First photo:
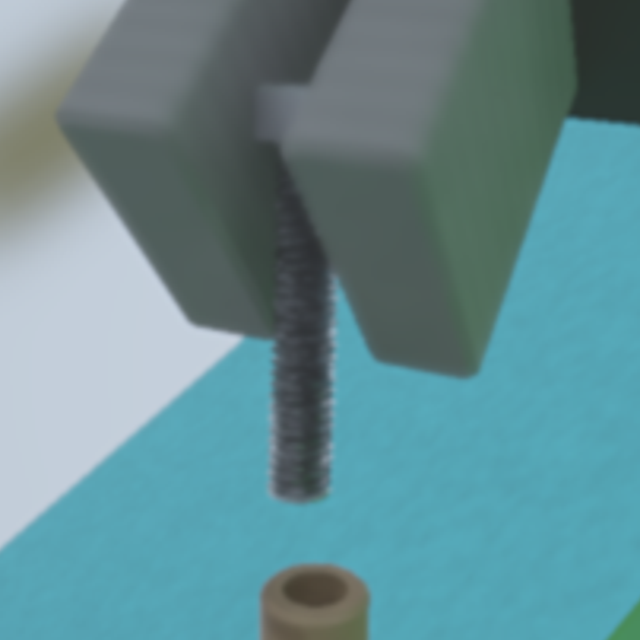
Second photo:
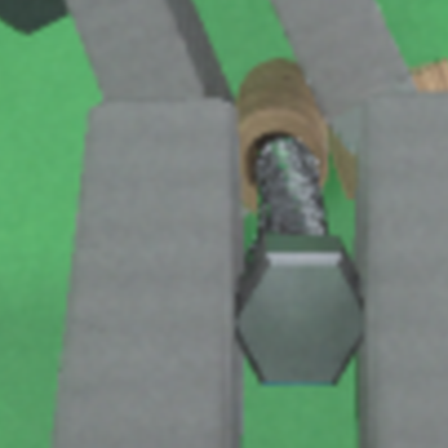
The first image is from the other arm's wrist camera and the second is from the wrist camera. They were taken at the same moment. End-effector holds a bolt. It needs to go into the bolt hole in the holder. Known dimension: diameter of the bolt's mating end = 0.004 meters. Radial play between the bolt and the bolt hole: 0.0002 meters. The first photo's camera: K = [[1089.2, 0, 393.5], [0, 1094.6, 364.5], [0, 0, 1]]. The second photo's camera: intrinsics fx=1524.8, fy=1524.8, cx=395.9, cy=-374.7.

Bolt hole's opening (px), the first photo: x=315, y=588
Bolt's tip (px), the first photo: x=299, y=492
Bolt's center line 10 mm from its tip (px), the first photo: x=304, y=336
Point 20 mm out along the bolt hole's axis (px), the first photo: x=322, y=295
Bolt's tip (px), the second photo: x=286, y=168
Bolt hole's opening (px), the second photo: x=276, y=164
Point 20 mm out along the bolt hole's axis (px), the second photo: x=272, y=236
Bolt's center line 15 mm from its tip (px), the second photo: x=294, y=251
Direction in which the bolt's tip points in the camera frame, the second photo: [-0.10, 0.06, 0.99]
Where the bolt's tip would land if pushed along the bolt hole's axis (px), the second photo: x=286, y=146
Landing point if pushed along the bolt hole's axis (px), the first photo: x=297, y=594
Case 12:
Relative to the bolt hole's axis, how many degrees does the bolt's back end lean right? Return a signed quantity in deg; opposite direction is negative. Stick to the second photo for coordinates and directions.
2
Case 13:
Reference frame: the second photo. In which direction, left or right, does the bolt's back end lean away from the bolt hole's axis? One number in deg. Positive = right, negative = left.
2
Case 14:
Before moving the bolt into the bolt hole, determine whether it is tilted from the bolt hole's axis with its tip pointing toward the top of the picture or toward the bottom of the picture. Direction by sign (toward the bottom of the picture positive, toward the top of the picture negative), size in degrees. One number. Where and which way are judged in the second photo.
-5
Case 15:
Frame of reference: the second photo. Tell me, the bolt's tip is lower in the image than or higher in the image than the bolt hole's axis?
Higher
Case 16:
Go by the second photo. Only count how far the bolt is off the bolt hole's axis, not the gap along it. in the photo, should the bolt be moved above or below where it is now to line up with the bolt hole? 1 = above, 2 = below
2
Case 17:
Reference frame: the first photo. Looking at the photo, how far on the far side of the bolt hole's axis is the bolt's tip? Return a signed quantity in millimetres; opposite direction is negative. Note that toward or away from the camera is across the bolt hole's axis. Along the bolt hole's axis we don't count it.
-0.7
